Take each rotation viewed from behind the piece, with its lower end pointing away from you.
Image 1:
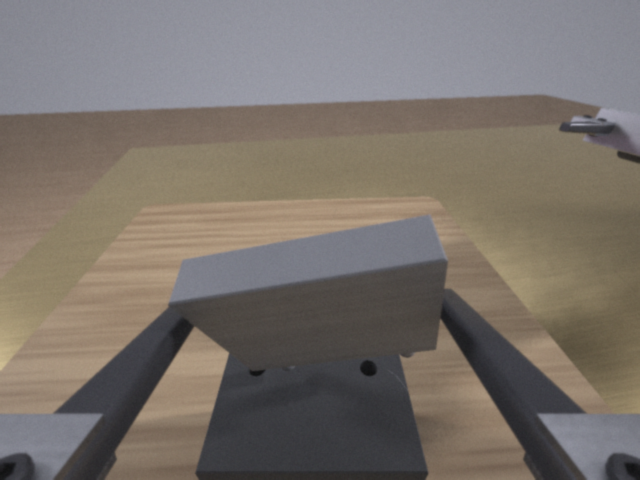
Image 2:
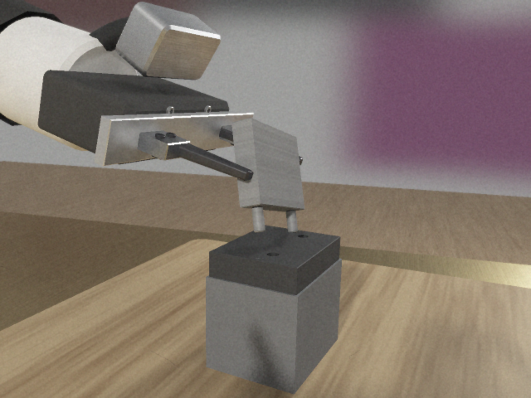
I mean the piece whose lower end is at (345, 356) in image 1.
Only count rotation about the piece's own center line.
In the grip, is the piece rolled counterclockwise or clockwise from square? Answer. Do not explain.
counterclockwise
